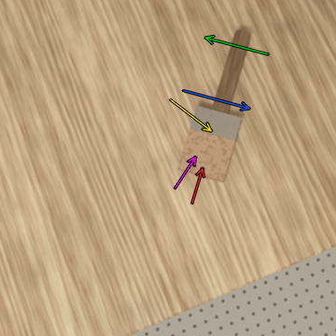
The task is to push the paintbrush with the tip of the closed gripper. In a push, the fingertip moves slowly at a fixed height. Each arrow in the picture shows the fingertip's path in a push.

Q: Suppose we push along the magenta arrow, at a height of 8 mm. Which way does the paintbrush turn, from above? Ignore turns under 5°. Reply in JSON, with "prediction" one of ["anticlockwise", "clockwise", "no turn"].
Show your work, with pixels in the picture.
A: The push goes from (175, 188) to (195, 157).
In the picture, it goes mostly up.
The center of mass is at (218, 117).
The push's line passes through the center of mass.
Pushing up, through the center of mass, slides it with almost no turn.
Answer: {"prediction": "no turn"}
